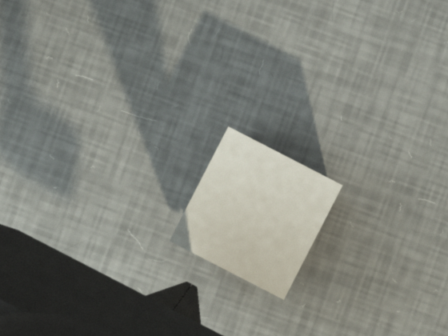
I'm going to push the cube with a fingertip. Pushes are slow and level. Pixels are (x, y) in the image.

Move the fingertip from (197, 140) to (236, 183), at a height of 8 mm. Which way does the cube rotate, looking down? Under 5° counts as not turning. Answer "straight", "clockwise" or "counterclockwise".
straight
